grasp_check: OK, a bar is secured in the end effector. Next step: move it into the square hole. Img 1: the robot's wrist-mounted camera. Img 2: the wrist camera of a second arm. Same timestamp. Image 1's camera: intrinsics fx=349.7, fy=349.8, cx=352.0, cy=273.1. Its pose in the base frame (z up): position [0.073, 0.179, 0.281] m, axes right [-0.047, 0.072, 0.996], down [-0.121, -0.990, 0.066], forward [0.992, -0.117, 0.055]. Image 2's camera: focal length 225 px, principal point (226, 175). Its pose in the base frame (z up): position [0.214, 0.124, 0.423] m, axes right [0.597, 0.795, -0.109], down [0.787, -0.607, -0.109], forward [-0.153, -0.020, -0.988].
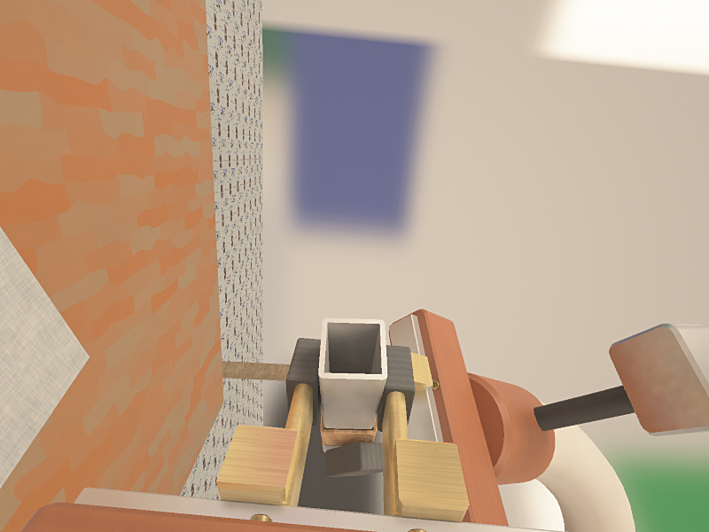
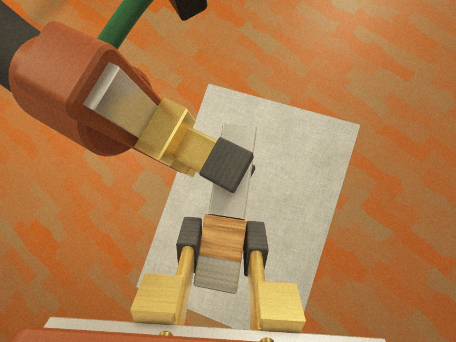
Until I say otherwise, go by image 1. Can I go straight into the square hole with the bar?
Yes. It's lined up and straight, so slide it straight in.
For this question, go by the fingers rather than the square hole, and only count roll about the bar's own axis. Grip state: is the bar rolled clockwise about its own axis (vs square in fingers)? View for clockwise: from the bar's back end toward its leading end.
No
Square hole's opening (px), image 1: (349, 404)
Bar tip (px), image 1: (348, 403)
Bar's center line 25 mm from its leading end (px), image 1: (350, 380)
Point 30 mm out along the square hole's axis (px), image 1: (351, 376)
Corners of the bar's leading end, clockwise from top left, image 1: (326, 379), (372, 381), (373, 429), (323, 428)
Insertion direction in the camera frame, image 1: [-0.03, 0.62, 0.78]
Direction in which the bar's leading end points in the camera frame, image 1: [-0.03, 0.62, 0.78]
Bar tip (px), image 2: (227, 215)
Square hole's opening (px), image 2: (227, 217)
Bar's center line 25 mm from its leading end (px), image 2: (233, 173)
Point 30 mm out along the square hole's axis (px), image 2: (234, 166)
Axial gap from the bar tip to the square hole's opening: 0.9 mm
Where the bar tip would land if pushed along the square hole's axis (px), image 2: (227, 217)
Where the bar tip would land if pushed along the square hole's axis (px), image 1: (348, 404)
